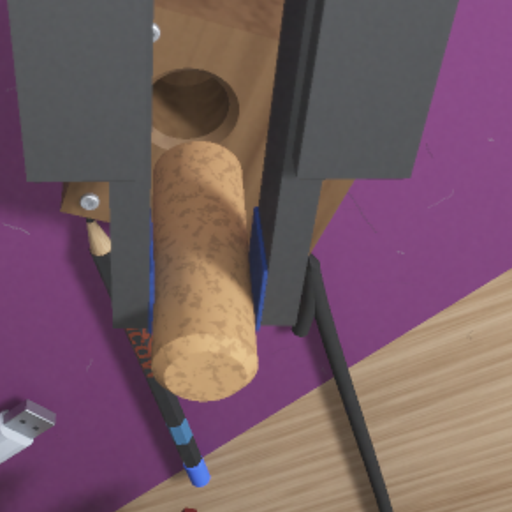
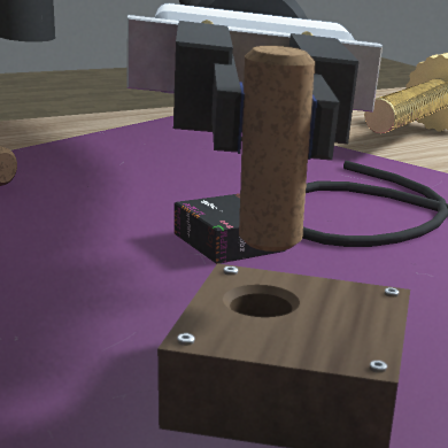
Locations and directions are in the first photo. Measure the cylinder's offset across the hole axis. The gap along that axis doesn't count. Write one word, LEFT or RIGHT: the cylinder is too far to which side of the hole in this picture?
RIGHT
